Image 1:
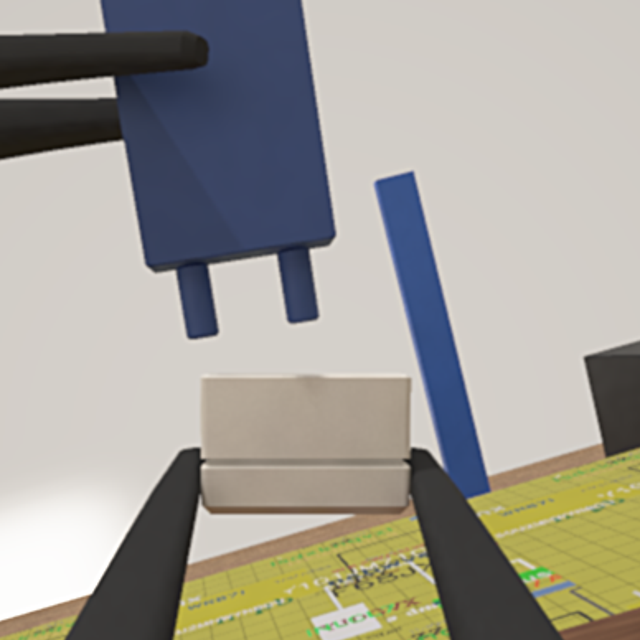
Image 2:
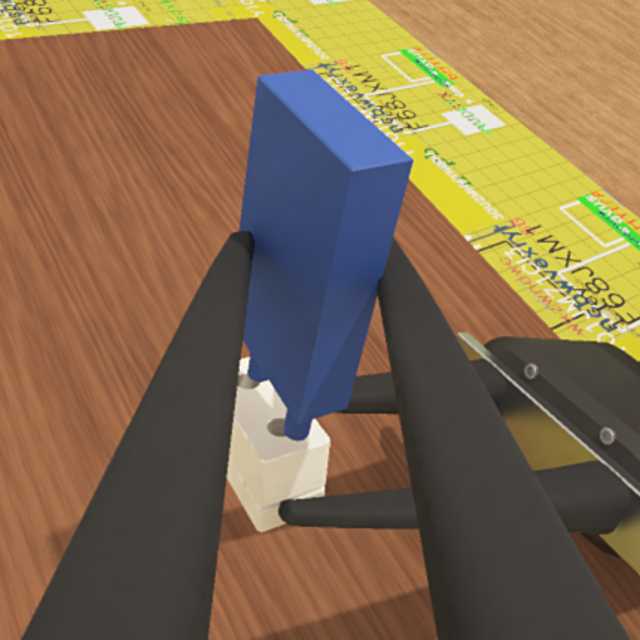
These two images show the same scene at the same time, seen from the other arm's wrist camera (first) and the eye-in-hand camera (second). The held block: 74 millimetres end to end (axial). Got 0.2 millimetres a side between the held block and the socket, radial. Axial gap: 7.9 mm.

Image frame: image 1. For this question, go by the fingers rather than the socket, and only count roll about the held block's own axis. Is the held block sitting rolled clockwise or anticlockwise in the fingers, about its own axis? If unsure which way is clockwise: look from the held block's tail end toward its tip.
anticlockwise

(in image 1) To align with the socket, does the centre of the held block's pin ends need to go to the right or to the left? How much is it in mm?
9.1 mm right

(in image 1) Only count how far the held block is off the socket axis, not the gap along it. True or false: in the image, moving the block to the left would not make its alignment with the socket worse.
False

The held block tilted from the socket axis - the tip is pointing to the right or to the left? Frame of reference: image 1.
right

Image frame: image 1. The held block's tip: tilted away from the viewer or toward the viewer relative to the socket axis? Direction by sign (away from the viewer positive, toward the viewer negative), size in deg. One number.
0

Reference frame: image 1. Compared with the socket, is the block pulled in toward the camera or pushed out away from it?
Pushed out

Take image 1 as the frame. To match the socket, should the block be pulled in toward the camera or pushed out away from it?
Pulled in
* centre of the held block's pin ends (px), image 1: [253, 330]
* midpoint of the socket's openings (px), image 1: [304, 374]
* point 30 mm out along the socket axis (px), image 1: [305, 202]
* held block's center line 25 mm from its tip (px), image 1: [231, 188]
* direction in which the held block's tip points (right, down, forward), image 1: [0.16, 0.98, 0.11]
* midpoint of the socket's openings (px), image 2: [263, 402]
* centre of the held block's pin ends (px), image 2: [277, 402]
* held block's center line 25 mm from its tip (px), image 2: [292, 322]
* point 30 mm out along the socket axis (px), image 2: [269, 299]
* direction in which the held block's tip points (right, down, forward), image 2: [-0.13, 0.79, 0.60]
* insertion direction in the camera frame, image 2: [-0.05, 0.87, 0.49]
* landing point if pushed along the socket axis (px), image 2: [275, 428]
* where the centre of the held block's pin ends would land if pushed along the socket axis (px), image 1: [253, 374]
